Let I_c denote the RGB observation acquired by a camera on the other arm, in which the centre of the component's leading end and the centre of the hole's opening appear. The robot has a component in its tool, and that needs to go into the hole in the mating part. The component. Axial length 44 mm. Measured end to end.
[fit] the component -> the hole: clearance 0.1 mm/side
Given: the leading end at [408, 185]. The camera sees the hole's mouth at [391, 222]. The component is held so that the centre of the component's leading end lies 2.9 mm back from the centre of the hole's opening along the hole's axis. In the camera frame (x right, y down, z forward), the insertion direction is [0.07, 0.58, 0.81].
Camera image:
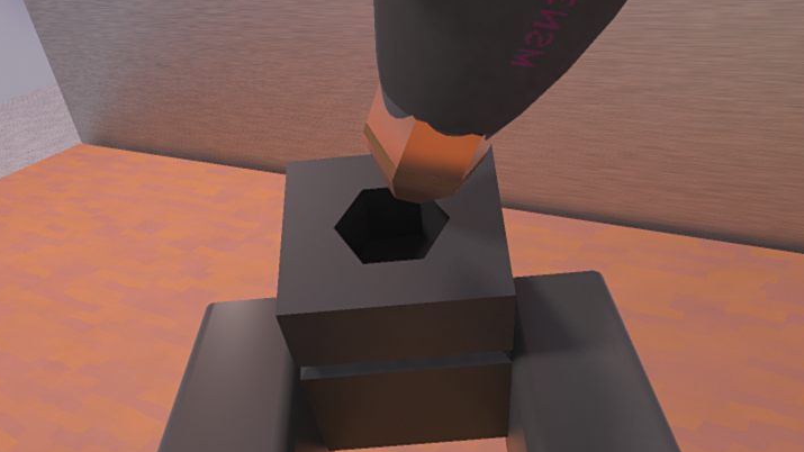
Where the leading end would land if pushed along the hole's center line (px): [411, 212]
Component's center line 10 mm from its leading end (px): [452, 77]
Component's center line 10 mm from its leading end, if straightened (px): [394, 71]
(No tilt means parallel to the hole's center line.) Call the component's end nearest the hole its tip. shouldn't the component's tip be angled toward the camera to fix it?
yes
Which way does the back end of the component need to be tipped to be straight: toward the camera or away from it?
The back end needs to be tipped away from the camera.
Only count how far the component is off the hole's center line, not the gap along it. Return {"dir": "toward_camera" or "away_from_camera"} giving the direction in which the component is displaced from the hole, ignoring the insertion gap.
{"dir": "away_from_camera"}
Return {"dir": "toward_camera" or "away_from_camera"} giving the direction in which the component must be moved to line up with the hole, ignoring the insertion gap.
{"dir": "toward_camera"}
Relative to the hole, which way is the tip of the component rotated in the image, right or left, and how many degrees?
Left, 21.4 degrees
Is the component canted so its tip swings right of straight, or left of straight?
Left
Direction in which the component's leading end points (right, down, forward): [-0.30, 0.55, 0.78]
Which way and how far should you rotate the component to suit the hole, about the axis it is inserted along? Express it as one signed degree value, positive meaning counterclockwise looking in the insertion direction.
+2.7°
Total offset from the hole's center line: 0.18 cm
